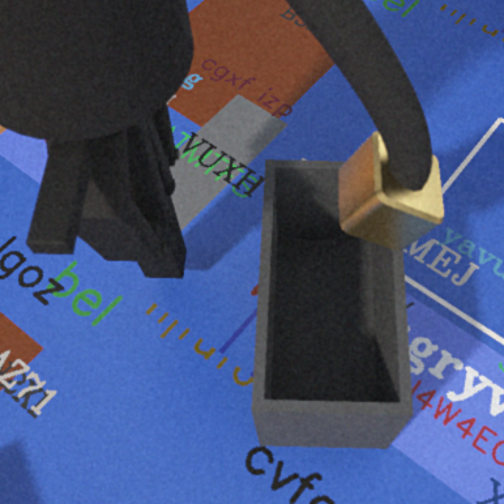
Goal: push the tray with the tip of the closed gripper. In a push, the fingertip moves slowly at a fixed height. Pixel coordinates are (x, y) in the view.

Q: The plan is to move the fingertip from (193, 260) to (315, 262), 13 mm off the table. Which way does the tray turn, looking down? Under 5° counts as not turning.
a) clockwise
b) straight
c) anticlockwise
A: a
